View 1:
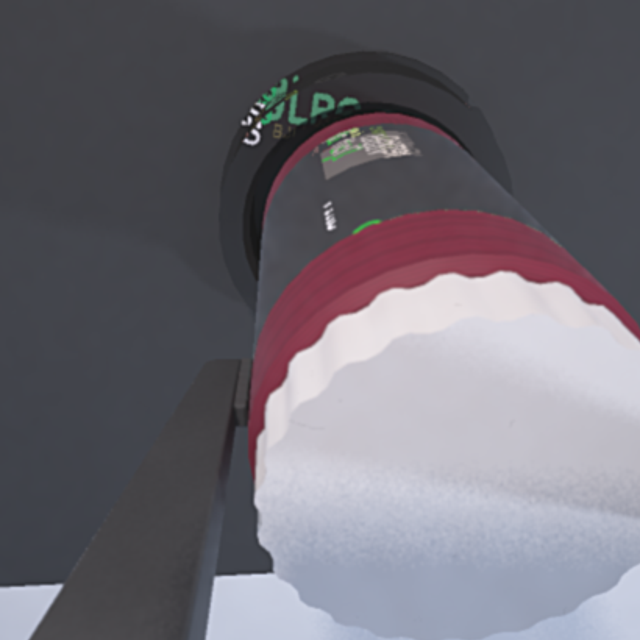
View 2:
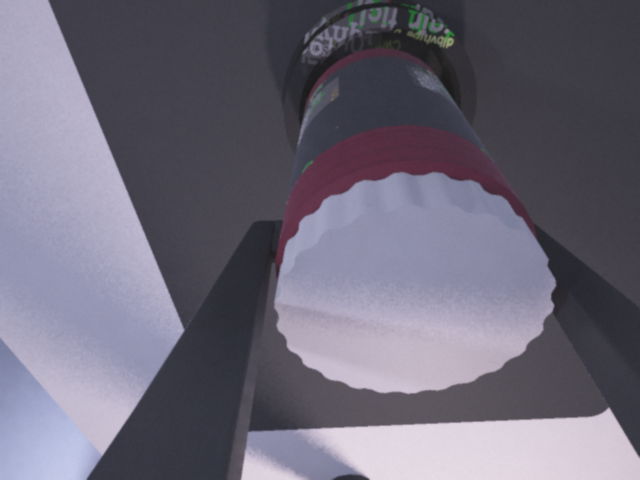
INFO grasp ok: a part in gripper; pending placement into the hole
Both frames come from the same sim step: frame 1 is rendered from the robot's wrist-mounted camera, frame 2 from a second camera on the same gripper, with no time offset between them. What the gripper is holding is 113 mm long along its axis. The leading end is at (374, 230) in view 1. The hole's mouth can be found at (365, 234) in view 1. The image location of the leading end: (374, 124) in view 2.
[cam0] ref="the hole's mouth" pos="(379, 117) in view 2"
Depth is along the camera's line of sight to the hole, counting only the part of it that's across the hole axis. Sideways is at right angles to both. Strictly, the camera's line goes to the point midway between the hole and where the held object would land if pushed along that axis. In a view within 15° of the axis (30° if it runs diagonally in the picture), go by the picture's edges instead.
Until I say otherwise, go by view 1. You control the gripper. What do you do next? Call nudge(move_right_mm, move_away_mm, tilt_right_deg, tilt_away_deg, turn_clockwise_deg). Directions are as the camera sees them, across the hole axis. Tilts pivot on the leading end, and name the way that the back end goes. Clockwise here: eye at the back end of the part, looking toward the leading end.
nudge(-2.7, 1.7, -3, 2, 0)
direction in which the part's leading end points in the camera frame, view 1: [-0.04, -0.55, 0.83]
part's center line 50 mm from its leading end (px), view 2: (384, 179)
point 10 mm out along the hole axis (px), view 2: (381, 124)
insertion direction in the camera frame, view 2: [0.00, -0.58, 0.81]
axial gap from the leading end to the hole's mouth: 2.8 mm
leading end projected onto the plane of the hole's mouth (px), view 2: (373, 122)
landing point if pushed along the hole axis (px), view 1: (373, 227)
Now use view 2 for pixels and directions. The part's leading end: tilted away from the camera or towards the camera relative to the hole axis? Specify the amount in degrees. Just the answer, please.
towards, 1°
